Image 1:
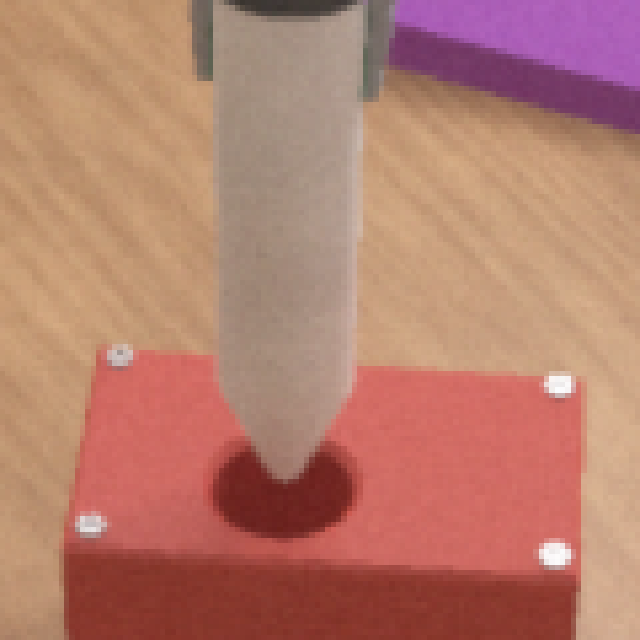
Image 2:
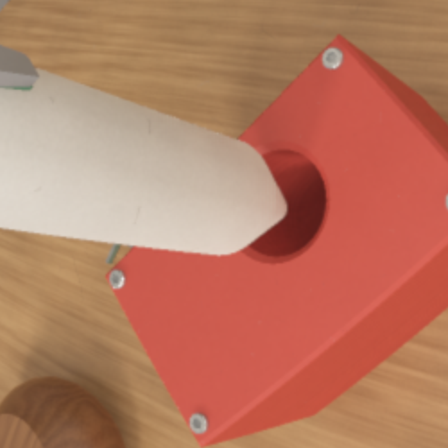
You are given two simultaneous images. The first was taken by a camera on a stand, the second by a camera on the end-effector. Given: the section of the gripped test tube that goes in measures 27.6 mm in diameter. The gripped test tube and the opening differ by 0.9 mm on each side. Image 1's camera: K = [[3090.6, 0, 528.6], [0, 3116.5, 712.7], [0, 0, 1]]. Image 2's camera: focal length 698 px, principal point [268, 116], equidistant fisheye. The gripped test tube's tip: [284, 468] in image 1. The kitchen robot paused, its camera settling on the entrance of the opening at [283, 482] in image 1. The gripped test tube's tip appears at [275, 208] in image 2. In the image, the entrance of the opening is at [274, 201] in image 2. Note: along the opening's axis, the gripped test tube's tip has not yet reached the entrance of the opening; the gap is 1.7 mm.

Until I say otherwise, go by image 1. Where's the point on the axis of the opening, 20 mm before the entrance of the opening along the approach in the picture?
[283, 409]
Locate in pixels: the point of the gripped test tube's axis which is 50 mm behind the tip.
[286, 277]
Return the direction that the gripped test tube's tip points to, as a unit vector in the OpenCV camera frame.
[-0.06, 0.68, 0.73]
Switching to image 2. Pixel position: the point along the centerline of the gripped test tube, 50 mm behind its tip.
[151, 180]
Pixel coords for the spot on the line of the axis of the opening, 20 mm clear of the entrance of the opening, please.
[232, 191]
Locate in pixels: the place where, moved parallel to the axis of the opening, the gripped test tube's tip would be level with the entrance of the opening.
[278, 209]
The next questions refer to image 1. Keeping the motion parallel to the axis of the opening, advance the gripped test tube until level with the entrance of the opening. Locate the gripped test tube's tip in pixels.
[284, 474]
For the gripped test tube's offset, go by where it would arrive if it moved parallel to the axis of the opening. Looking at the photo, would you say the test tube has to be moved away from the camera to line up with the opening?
No
